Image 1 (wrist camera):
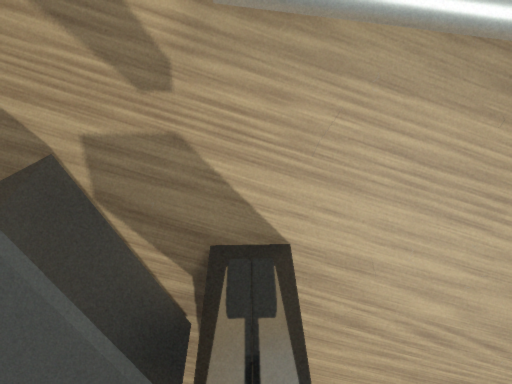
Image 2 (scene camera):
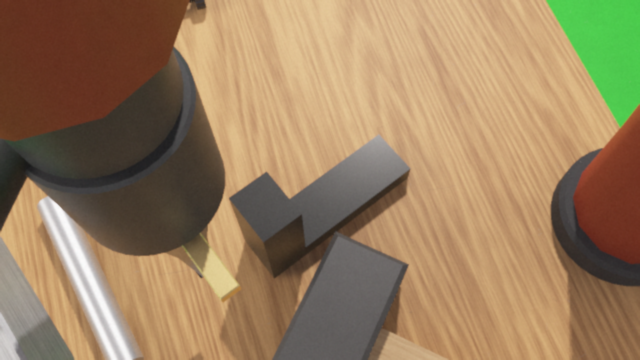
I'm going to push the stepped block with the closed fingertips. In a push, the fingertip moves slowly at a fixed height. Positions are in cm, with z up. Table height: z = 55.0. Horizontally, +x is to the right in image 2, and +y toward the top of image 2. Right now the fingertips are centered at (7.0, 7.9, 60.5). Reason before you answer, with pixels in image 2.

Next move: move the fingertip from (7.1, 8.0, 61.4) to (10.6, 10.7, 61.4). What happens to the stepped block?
Center of mass: (302, 213)
Path: (202, 258) to (268, 211)
The line of the push goes through the center of mass.
That leaves almost no lever to turn it.
Answer: It slides along with almost no turn.
